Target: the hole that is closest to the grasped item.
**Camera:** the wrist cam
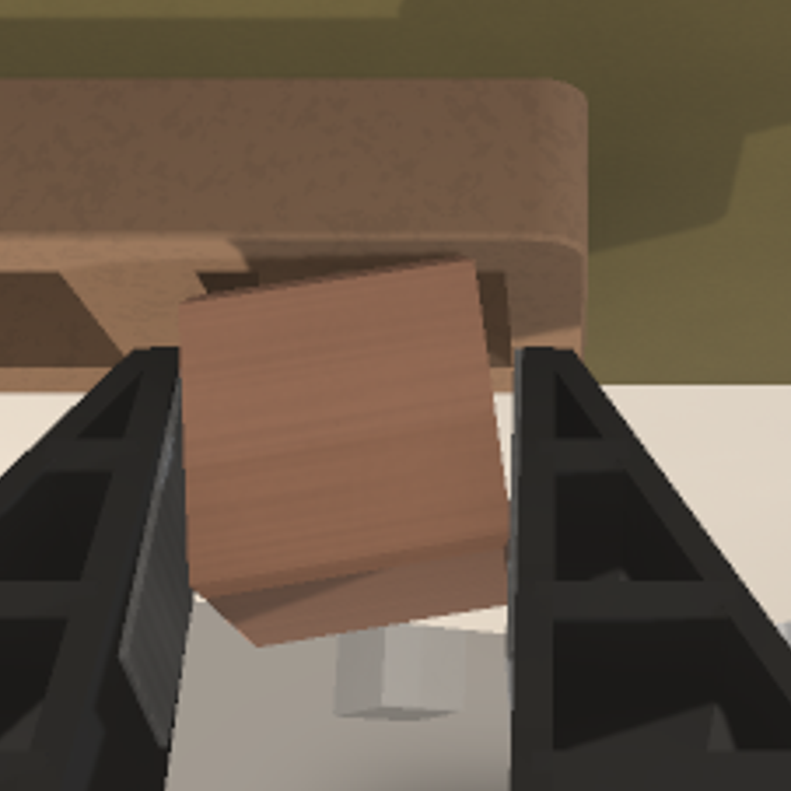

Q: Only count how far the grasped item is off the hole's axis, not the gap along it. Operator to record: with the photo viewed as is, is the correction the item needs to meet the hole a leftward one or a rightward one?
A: Rightward

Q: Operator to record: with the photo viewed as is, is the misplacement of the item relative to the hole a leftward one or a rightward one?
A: Leftward

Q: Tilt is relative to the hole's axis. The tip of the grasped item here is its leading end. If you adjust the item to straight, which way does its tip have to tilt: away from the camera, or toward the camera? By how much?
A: Toward the camera, 1.8 degrees

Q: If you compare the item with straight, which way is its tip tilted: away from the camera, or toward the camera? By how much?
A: Away from the camera, 1.8 degrees

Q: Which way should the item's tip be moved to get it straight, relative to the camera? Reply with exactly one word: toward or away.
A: toward

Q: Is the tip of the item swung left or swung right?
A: It's swung left.

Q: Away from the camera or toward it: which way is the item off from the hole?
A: toward

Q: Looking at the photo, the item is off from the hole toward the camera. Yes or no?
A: Yes

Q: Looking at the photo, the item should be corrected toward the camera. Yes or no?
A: No
